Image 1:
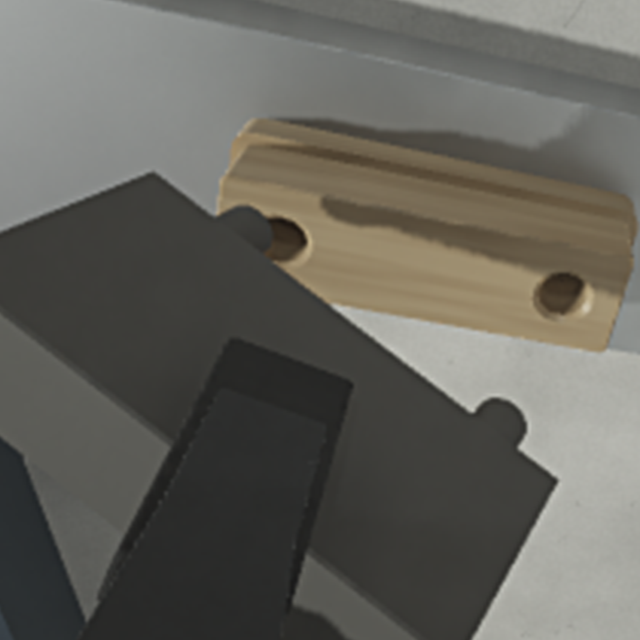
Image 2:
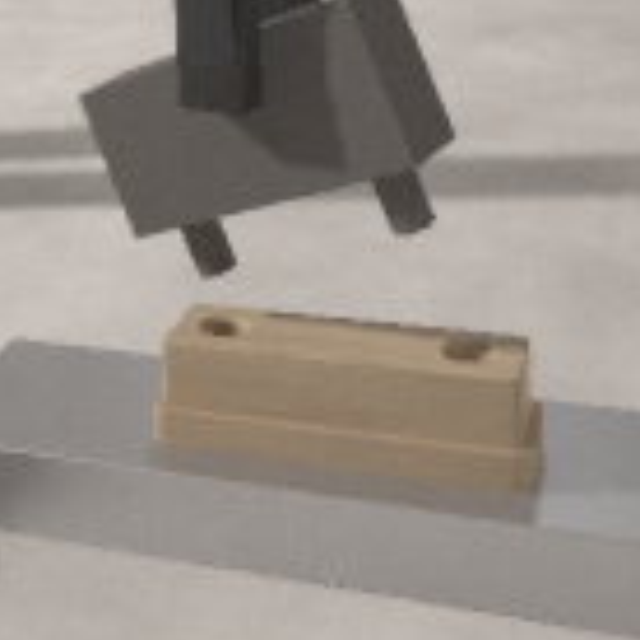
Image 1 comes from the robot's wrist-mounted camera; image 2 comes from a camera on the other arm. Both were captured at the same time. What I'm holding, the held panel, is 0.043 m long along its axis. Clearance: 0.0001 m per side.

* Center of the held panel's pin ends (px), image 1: (375, 323)
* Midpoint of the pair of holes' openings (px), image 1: (424, 270)
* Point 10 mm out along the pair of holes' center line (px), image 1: (417, 303)
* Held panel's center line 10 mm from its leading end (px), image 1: (338, 355)
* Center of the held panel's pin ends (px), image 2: (311, 251)
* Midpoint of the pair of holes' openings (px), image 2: (342, 338)
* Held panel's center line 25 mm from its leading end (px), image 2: (261, 128)
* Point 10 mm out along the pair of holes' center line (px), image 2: (341, 287)
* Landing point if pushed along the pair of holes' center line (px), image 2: (314, 335)
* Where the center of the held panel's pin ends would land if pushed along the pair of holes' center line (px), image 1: (391, 266)
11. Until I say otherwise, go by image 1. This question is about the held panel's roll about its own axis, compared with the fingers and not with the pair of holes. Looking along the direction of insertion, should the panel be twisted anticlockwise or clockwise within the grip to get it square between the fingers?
anticlockwise
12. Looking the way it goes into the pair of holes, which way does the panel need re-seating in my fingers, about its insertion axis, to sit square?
Counterclockwise
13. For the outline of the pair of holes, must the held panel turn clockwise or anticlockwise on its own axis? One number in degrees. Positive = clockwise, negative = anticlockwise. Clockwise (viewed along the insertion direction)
-17
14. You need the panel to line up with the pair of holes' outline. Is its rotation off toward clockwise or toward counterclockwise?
It's off toward clockwise.
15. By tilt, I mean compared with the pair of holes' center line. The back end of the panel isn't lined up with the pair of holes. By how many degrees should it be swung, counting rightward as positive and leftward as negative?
+22°
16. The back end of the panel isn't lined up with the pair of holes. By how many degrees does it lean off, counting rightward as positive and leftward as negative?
-22°
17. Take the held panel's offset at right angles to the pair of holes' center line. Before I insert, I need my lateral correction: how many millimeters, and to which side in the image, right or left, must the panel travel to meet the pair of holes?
5.4 mm, right
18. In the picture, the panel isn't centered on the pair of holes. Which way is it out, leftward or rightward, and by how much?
Leftward, 5.4 mm
